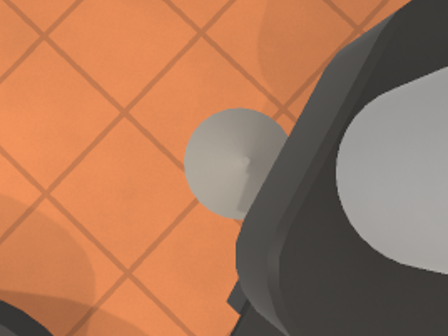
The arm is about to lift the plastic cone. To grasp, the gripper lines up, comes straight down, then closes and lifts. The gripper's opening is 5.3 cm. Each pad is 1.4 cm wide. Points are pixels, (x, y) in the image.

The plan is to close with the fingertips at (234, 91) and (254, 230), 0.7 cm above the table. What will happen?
It slips out of the fingers as they lift.
